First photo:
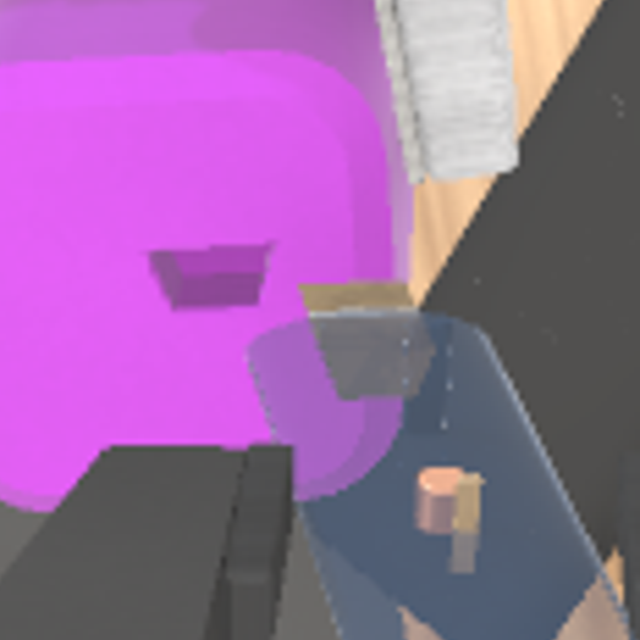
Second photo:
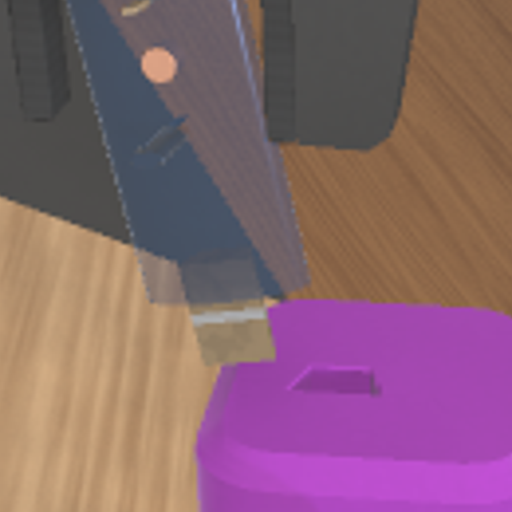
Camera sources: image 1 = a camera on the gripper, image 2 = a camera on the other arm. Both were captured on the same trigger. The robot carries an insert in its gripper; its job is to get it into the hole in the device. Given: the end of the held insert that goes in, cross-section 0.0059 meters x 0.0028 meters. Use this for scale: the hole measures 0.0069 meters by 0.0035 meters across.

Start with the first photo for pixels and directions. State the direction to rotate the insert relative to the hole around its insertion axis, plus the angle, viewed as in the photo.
counterclockwise, 7°

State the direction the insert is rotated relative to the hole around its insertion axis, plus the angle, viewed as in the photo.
clockwise, 7°

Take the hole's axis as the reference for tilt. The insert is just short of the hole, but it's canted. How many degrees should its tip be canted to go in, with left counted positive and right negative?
-13°

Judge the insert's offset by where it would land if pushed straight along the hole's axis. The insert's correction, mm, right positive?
-7.6 mm

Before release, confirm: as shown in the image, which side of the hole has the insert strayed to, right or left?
Right

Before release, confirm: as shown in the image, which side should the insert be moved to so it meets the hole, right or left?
Left

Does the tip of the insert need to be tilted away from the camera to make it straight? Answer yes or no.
yes

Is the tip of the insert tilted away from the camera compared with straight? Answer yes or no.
no
